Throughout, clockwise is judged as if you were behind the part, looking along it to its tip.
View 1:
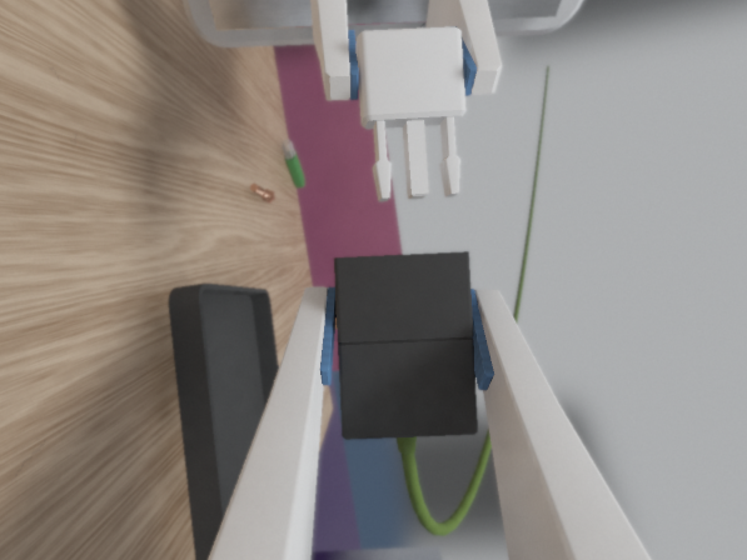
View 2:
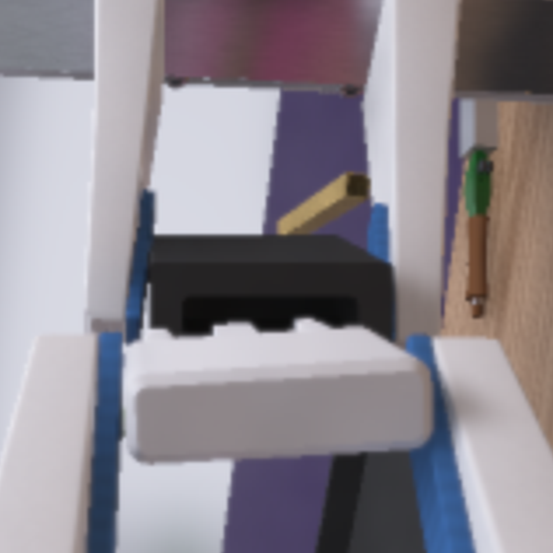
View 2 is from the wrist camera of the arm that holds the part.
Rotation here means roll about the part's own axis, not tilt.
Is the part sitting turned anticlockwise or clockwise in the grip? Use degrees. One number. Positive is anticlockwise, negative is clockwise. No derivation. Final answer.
+4
